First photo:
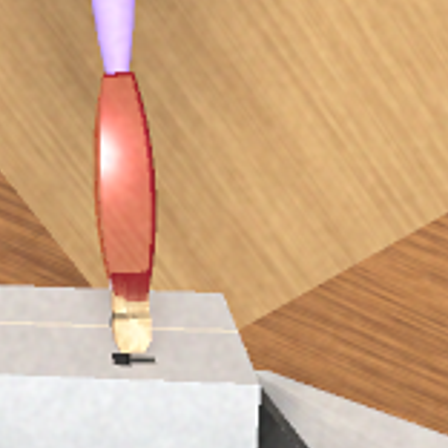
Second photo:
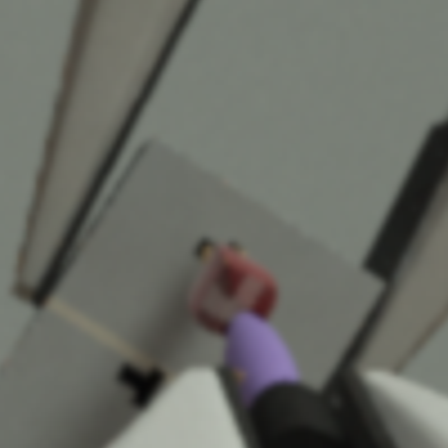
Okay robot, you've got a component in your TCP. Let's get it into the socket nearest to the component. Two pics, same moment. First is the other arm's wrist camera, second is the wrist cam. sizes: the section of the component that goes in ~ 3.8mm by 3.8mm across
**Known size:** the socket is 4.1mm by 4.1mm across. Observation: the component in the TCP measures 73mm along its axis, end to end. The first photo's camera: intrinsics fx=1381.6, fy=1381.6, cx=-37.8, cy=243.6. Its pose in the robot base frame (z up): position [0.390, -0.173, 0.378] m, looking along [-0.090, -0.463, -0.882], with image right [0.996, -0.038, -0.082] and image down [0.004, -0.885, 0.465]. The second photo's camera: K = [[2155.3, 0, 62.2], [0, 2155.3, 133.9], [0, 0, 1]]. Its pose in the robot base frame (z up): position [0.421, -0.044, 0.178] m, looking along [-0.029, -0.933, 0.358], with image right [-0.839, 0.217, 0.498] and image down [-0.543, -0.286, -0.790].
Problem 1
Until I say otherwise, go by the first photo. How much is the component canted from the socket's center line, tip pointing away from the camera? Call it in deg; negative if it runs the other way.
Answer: -12
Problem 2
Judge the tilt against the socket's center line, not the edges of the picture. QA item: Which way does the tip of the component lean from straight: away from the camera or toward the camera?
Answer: The tip leans 12° toward the camera.
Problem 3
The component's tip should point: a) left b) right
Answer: a
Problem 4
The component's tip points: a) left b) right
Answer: b
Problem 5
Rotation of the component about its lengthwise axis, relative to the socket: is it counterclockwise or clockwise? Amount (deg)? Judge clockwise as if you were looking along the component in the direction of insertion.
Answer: Unclear from this view: somewhere between 22° clockwise and 7° counterclockwise. A closer look or another angle would help.
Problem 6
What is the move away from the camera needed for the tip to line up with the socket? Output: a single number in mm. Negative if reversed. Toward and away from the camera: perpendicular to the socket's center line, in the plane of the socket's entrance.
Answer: 0
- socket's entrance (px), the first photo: [134, 359]
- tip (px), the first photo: [133, 351]
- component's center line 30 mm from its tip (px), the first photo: [116, 66]
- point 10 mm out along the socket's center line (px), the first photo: [138, 266]
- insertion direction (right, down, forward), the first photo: [-0.02, 0.98, 0.20]
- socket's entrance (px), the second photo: [216, 257]
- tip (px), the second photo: [218, 257]
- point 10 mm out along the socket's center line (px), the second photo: [228, 255]
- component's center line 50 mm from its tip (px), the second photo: [266, 391]
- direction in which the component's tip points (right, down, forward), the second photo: [0.00, -0.16, 0.99]
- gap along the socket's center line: 1 mm
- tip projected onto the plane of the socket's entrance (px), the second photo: [217, 257]
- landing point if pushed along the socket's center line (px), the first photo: [132, 360]
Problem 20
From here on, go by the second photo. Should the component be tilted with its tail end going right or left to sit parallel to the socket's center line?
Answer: right
